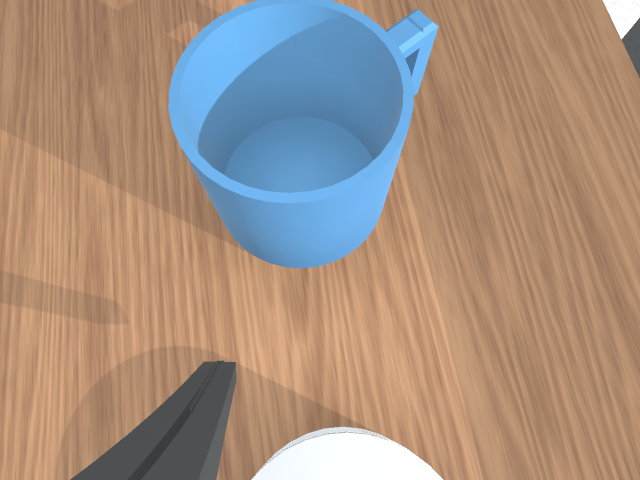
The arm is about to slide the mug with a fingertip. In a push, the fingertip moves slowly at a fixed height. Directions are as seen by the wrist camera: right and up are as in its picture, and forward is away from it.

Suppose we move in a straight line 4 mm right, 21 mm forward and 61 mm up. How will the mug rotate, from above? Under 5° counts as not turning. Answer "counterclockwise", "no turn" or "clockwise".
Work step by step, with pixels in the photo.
The push goes from (220, 369) to (242, 210).
In the photo, it goes mostly up.
The center of mass is at (308, 148). Projected to the push's height, it's at (308, 153).
The push's line passes left of the center of mass.
Pushing up, left of the center of mass, turns it clockwise.
Answer: clockwise
